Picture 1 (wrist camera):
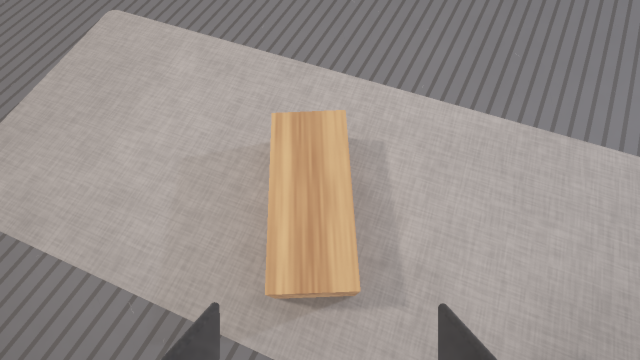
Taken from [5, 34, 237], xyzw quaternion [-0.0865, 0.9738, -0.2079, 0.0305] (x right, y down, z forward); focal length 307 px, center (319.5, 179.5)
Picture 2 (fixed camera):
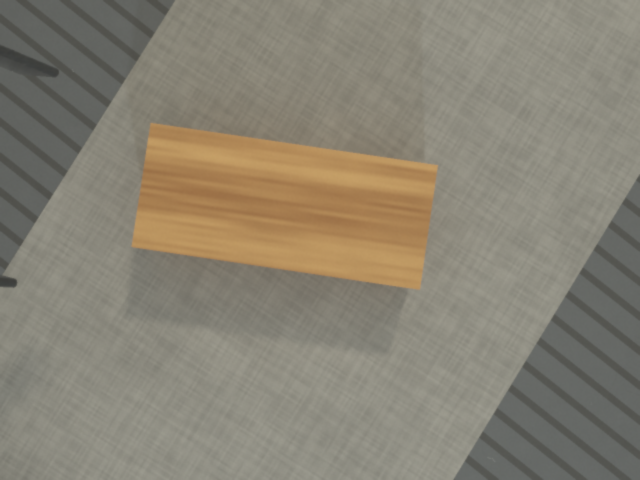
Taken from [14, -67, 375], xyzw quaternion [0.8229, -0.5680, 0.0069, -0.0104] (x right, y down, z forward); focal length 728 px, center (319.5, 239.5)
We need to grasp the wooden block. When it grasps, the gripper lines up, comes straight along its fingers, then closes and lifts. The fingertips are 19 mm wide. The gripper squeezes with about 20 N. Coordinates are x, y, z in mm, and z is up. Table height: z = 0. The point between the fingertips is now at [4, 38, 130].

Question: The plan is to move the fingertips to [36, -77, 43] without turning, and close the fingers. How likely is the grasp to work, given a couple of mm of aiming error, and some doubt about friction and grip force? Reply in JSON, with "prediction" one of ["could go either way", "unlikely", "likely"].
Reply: {"prediction": "could go either way"}

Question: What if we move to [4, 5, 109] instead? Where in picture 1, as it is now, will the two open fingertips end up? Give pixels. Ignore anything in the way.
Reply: [260, 243] and [422, 243]

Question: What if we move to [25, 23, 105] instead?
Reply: [202, 279] and [366, 279]
